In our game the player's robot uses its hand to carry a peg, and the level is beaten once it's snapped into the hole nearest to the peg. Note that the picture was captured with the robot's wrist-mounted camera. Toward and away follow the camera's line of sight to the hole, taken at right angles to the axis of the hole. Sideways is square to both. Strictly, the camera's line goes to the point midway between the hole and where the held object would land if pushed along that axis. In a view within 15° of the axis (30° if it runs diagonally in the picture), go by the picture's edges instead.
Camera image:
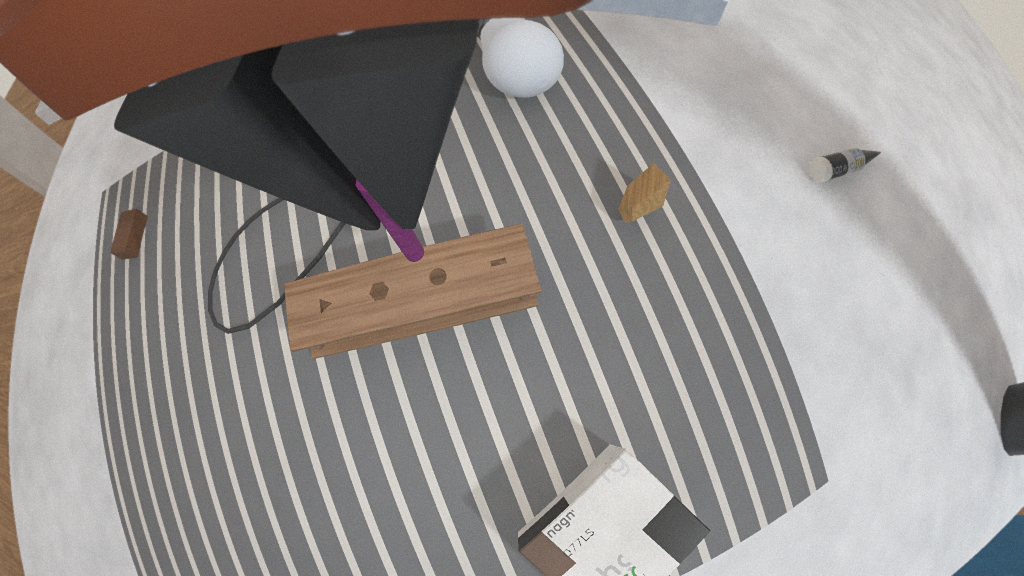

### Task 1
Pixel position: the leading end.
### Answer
(414, 252)

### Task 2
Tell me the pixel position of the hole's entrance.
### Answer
(437, 276)

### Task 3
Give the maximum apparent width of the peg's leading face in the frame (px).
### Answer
20 px

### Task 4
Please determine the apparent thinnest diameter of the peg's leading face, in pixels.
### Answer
18 px

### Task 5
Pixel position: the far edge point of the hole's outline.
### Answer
(433, 269)

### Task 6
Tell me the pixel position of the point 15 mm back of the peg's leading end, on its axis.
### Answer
(404, 236)

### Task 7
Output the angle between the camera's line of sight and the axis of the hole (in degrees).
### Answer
21°

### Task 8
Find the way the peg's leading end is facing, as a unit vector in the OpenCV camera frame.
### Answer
[0.03, 0.29, 0.96]

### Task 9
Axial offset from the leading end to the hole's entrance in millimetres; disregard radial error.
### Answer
23 mm

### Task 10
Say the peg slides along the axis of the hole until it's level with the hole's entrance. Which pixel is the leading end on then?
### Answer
(426, 273)

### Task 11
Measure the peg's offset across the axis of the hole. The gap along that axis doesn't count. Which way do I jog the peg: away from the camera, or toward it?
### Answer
toward

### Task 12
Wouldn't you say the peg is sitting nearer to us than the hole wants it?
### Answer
No

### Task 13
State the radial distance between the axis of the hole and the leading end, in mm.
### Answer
5 mm
